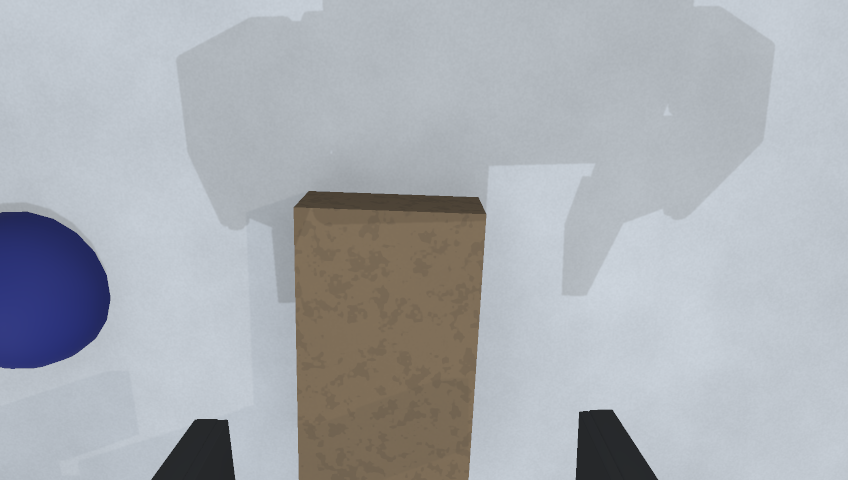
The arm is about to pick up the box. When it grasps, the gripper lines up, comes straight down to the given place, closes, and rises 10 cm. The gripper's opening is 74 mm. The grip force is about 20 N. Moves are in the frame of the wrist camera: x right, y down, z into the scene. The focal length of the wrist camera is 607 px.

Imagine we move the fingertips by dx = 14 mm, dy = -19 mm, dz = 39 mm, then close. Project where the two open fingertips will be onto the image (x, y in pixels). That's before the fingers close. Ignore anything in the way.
(328, 342) and (592, 336)

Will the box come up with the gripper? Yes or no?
No
